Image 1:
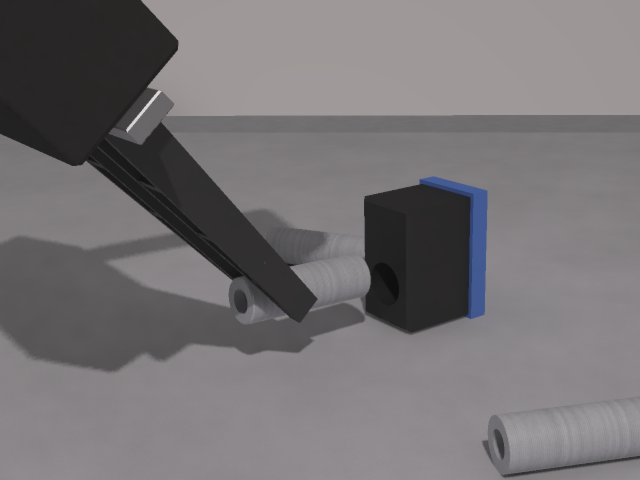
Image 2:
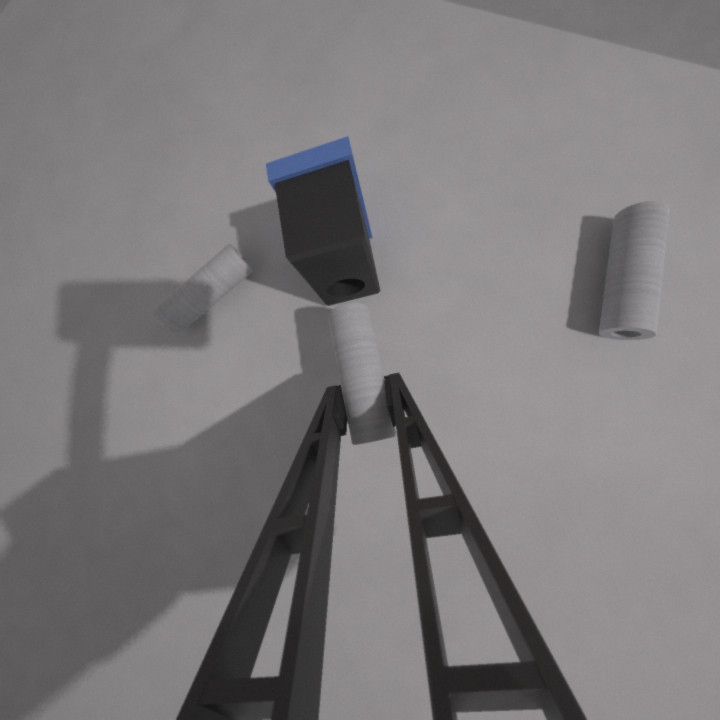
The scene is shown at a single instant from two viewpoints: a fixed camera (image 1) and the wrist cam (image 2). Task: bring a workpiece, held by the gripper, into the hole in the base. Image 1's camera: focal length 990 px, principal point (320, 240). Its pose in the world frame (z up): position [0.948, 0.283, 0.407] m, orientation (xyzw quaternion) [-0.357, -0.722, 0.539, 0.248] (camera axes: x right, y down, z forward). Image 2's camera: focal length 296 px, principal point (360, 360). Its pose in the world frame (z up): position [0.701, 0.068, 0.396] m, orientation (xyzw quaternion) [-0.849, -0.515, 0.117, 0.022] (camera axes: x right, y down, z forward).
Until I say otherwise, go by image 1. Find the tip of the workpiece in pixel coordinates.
(356, 275)
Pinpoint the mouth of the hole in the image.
(384, 284)
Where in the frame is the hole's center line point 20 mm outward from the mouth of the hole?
(345, 295)
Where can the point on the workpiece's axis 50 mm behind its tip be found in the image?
(249, 299)
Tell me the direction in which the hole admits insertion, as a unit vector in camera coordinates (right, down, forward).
[0.81, -0.19, 0.55]
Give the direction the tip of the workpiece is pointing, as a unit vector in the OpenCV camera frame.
[0.80, -0.15, 0.58]
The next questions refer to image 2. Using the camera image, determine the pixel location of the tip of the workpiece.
(348, 312)
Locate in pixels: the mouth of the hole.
(346, 288)
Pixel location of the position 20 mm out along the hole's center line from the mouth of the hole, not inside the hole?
(354, 329)
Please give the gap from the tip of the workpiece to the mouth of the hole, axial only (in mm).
14.2 mm
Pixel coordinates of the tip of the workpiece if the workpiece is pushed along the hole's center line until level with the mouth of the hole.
(342, 282)
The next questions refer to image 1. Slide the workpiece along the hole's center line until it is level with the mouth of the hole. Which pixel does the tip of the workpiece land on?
(384, 267)
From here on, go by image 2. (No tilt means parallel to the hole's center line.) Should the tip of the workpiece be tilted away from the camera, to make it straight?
No
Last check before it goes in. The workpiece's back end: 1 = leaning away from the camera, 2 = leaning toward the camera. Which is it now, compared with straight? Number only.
2
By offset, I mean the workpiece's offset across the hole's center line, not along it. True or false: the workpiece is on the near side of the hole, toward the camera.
True
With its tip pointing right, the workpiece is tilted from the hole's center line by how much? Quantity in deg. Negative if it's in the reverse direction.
-1
